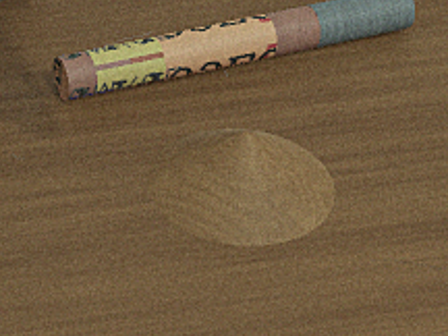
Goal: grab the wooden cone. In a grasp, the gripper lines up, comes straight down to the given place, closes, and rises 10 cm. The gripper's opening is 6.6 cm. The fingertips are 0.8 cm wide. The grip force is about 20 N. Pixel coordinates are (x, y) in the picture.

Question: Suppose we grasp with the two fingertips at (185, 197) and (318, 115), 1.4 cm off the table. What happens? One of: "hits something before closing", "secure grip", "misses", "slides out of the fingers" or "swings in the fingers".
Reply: slides out of the fingers
